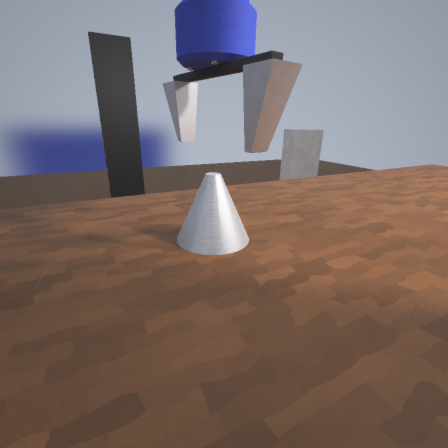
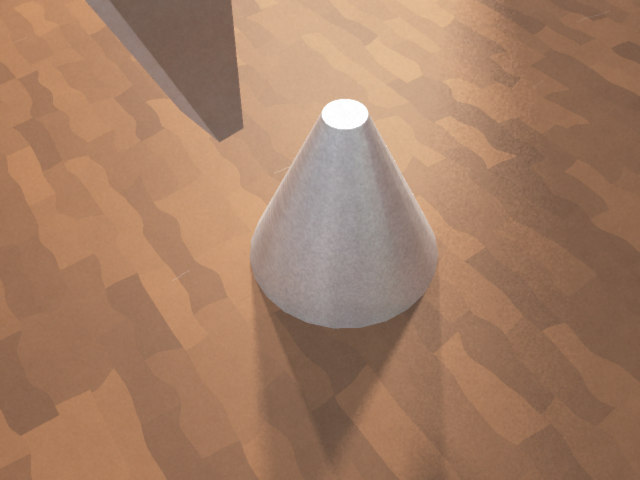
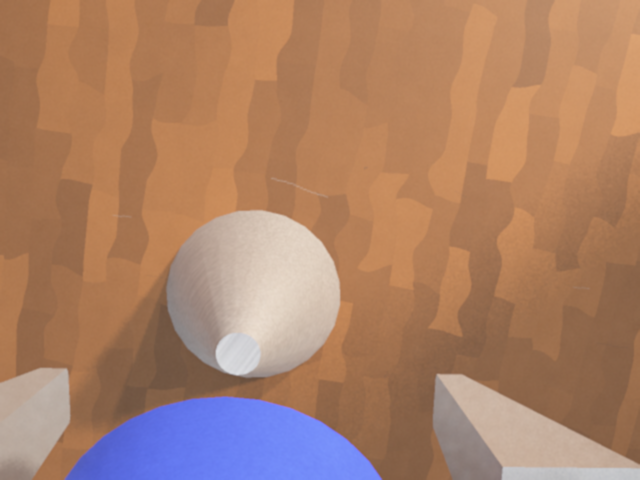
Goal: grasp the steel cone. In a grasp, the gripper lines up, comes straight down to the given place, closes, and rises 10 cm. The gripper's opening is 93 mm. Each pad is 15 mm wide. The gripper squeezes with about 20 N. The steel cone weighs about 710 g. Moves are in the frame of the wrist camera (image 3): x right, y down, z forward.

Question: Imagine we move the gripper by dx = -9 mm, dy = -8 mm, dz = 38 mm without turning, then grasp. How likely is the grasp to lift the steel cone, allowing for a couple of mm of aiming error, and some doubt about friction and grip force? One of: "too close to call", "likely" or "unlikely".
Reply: too close to call

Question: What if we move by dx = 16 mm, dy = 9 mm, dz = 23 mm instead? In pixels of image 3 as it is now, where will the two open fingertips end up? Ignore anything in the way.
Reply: (158, 406) and (474, 410)

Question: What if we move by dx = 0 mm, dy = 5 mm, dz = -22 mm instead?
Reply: (26, 442) and (453, 447)
